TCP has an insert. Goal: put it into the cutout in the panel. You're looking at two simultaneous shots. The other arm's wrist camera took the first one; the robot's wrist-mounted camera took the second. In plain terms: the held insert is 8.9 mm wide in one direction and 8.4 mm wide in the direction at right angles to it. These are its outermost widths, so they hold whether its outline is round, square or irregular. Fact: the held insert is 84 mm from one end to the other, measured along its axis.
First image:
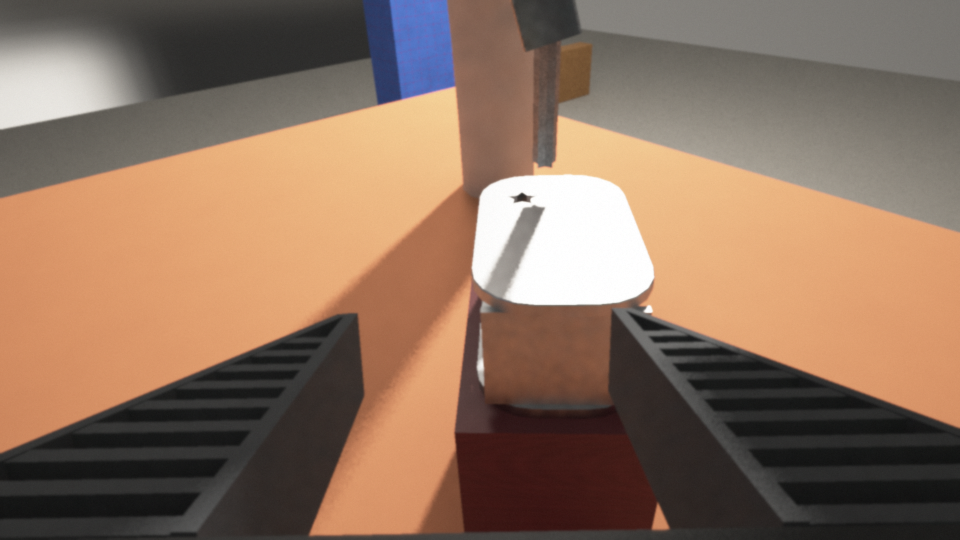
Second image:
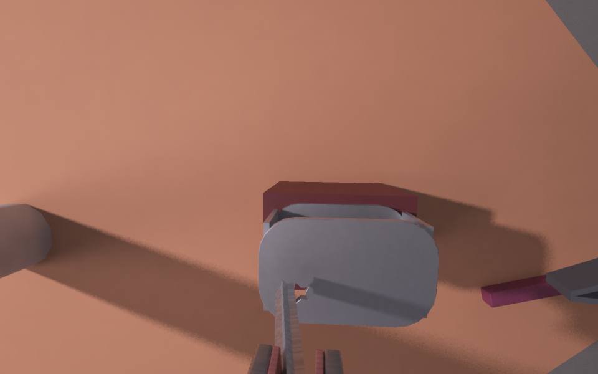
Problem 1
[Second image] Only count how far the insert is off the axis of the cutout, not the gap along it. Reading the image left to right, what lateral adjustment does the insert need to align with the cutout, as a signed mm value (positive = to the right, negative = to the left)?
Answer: +6.9 mm
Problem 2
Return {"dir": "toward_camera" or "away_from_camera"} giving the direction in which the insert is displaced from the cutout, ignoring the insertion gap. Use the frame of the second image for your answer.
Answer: {"dir": "toward_camera"}
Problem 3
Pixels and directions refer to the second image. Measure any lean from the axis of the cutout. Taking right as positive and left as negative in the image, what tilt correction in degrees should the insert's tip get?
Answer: 8°
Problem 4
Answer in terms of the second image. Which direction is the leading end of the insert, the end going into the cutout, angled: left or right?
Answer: left
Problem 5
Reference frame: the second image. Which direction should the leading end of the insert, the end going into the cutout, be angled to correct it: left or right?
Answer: right
